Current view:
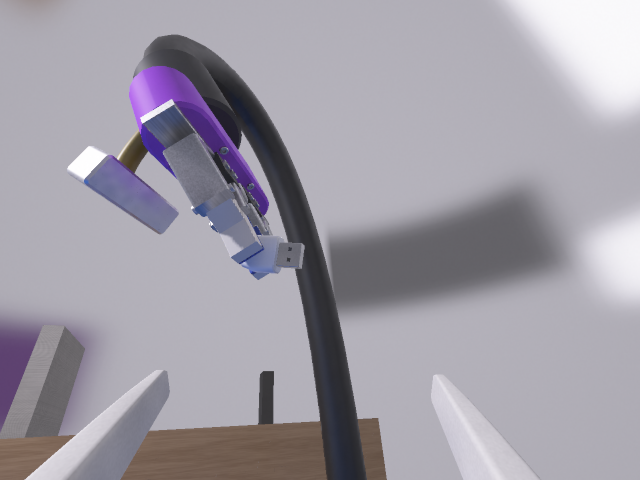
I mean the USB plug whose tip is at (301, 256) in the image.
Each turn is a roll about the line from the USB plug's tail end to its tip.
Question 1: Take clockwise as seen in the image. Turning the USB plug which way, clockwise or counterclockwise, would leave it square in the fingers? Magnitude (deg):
Clockwise, 11 degrees
